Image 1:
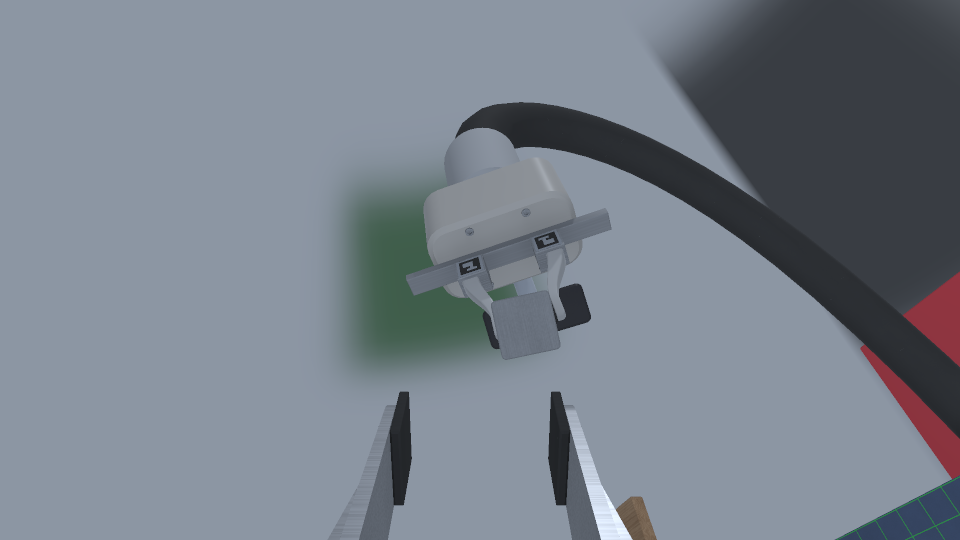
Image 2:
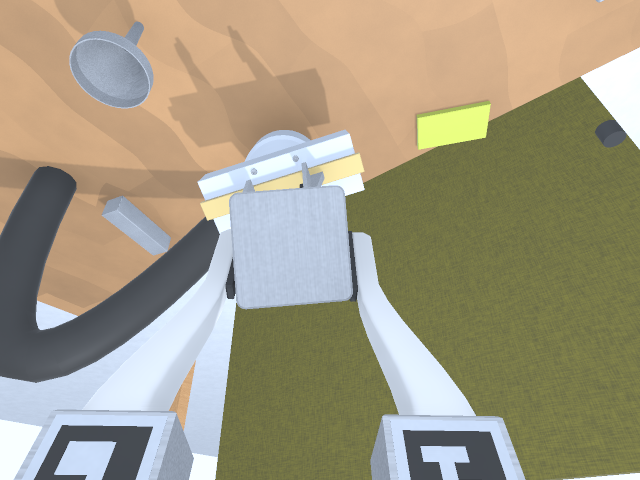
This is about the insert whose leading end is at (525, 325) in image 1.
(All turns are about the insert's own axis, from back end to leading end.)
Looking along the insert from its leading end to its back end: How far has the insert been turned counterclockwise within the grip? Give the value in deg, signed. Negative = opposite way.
-6

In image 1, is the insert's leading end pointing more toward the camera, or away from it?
Toward

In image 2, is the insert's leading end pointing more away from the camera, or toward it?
Away

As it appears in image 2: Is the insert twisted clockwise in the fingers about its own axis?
No

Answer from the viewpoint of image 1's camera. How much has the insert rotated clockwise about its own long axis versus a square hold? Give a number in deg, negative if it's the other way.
6

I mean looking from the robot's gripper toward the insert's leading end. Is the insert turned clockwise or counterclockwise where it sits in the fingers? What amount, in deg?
Counterclockwise, 6°
